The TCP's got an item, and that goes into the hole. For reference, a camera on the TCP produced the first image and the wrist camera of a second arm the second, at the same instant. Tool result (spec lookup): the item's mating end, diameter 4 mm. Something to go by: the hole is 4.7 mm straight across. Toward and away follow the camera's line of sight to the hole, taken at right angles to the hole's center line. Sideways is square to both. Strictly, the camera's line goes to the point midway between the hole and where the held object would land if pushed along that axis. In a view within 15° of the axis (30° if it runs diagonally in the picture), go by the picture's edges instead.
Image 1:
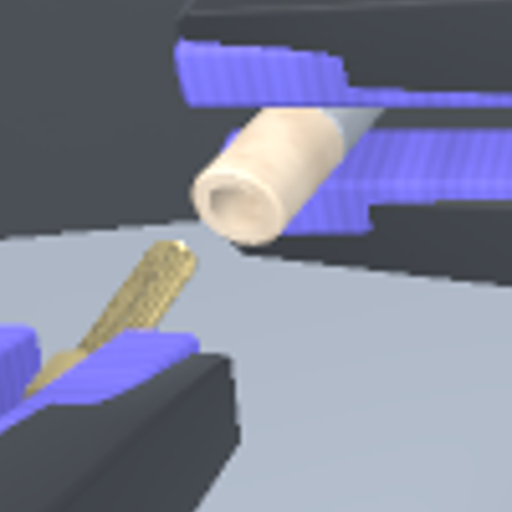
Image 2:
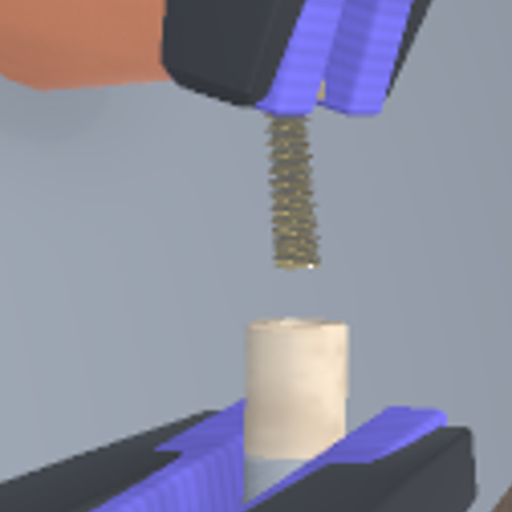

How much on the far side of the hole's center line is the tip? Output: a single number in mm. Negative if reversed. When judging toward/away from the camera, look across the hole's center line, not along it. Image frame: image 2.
4

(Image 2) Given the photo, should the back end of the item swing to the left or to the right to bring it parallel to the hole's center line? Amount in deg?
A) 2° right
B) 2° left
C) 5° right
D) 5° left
C

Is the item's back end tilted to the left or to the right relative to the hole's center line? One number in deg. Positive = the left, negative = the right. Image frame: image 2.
5
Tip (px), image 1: [174, 256]
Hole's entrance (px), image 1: [236, 209]
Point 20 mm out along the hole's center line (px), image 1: [106, 352]
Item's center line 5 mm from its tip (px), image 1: [147, 294]
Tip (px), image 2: [297, 267]
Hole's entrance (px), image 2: [298, 322]
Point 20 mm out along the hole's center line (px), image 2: [304, 100]
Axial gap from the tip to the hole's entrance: 5 mm
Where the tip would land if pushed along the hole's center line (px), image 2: [296, 318]
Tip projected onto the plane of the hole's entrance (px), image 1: [203, 225]

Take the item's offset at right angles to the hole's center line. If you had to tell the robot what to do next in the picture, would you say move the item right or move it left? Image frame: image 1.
I'd say move it right.

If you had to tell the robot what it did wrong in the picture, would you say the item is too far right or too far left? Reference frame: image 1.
I'd say it's too far left.
